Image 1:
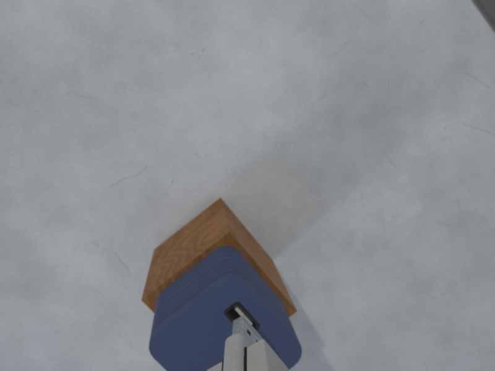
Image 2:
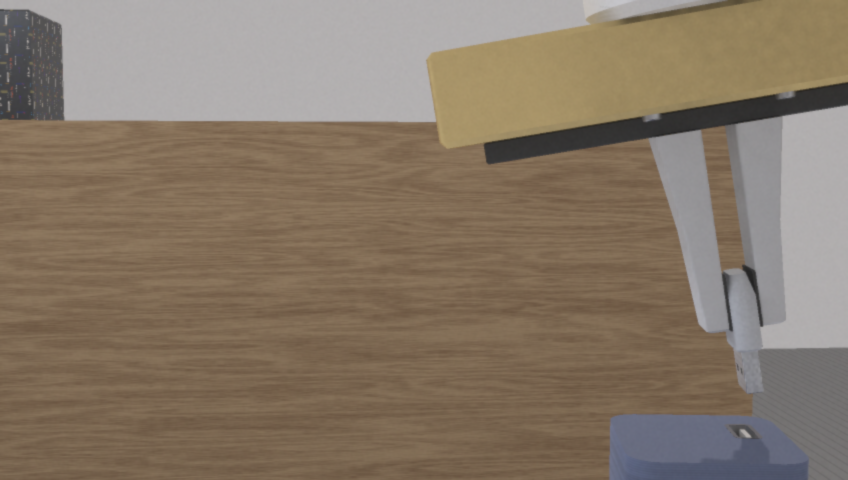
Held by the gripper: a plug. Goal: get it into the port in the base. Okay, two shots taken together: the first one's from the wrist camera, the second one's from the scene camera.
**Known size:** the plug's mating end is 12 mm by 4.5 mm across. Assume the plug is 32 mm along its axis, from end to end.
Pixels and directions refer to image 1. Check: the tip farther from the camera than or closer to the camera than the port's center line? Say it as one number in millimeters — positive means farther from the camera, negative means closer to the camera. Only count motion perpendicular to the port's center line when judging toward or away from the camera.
-3.0

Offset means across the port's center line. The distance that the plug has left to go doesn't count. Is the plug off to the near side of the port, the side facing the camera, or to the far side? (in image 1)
near

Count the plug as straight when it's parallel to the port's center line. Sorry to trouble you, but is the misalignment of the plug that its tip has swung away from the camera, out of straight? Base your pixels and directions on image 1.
No

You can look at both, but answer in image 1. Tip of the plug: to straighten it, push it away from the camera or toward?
Away

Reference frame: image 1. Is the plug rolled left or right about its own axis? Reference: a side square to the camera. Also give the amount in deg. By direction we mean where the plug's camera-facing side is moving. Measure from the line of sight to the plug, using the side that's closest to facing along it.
35° left

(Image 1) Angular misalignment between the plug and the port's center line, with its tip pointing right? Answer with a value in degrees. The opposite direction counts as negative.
+9

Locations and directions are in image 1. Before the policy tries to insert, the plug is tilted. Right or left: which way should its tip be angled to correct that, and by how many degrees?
Left, 9 degrees

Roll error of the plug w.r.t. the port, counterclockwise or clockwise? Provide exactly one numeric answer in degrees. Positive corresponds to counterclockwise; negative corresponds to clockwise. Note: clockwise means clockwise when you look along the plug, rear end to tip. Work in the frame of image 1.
-2
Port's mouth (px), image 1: (242, 319)
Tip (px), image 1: (247, 329)
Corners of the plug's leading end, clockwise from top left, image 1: (232, 320), (243, 314), (262, 338), (252, 344)
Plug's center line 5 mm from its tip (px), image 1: (247, 339)
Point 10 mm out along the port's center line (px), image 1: (245, 335)
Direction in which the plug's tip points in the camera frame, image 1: [0.00, -0.32, 0.95]
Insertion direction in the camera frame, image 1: [-0.13, -0.22, 0.97]
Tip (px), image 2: (751, 388)
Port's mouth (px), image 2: (743, 431)
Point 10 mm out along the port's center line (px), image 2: (744, 395)
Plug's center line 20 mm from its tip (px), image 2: (740, 316)
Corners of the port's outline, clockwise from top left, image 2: (728, 425), (747, 425), (758, 437), (738, 437)
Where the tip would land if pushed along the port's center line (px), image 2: (749, 429)
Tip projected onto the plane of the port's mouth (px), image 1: (243, 311)
